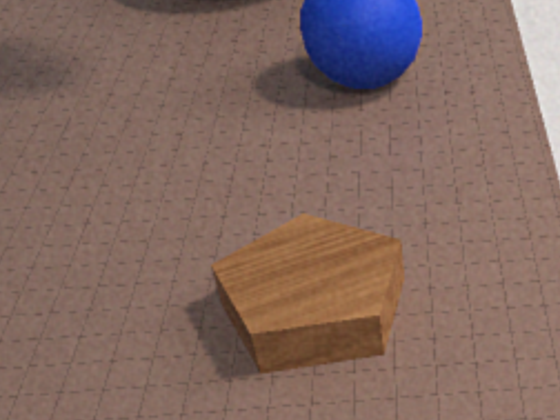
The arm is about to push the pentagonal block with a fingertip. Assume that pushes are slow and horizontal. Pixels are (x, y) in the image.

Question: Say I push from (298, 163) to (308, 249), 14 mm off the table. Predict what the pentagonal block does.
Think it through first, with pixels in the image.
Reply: In the image, it goes mostly down.
The center of mass is at (313, 290). Projected to the push's height, it's at (311, 281).
The push's line passes through the center of mass.
Pushing down, through the center of mass, slides it with almost no turn.
Answer: It slides along with almost no turn.
